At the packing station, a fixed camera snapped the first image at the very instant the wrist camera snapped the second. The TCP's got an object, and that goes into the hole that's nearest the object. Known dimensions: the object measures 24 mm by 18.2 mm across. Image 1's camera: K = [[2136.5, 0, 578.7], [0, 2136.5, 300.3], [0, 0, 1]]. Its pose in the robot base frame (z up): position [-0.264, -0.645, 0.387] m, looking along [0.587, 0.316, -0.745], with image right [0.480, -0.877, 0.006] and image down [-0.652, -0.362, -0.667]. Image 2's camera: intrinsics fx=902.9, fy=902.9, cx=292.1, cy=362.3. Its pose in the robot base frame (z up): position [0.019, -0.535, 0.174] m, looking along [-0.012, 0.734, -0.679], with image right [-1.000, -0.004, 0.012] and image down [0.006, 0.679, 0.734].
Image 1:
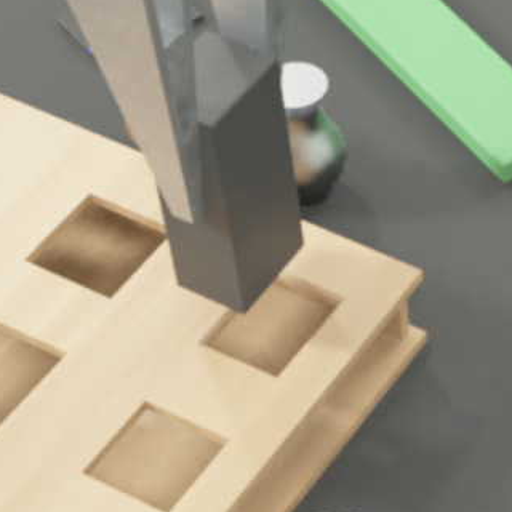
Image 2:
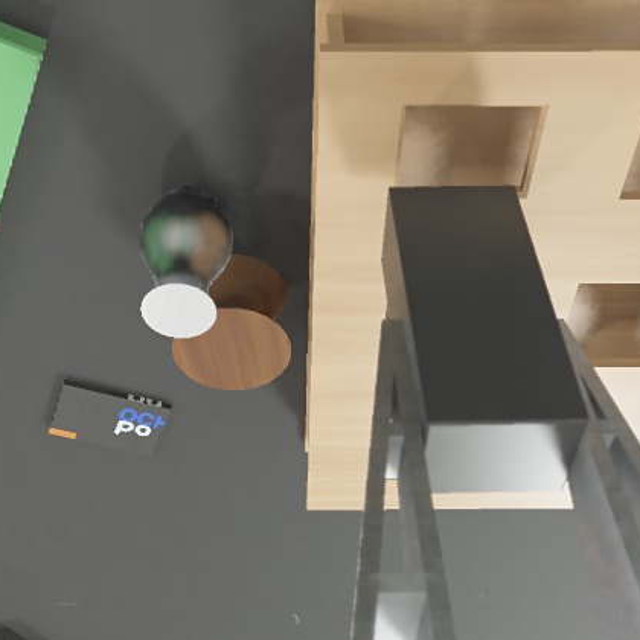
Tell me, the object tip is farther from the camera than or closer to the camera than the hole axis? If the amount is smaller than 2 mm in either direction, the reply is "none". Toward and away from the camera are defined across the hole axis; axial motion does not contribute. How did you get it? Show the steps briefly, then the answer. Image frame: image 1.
Image 1: tip at (241,266), hole at (272,320)
Image 2: tip at (445,222), hole at (467,153)
Let g be the gap along the axis, d the offset away from image 1's camera, and s the offset to the right in image 1
s ≈ -4.9 mm
In image 1 it looks 13.1 mm out along the axis: 0.67 g + 0.74 d + 0.01 s = 13.1
In image 2 it looks -7.4 mm across the axis (right is positive): -0.93 d - 0.36 s = -7.4
Solving: g = 8.7 mm, d = 9.9 mm
So: Farther
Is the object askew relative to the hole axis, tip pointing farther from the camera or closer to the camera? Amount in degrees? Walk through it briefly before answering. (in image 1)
If it were straight, the object would be seen about 43° from end-on
It's seen about 43° from end-on
Its back end leans 43 - 43 = 0°
So: 0°
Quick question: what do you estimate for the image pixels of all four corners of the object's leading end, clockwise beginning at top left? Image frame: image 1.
(239,220), (302,247), (244,314), (180,286)
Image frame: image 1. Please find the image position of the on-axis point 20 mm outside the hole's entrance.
(263,260)
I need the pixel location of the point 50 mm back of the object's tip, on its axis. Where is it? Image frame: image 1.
(213,105)
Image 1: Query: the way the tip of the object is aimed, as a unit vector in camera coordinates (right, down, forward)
[0.00, 0.66, 0.75]
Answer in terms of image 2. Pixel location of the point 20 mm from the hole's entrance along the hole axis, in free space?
(483,217)
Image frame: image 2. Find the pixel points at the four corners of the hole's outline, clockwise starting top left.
(406,108), (543,108), (523,194), (397,195)
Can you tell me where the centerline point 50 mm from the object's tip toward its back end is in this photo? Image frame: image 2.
(489,419)
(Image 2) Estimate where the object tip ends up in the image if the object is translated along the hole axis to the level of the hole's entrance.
(439,195)
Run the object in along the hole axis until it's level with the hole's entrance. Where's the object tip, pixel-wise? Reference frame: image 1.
(246,292)
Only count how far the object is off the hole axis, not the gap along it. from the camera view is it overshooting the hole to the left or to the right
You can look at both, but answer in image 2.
to the left
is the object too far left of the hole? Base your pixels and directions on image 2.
yes
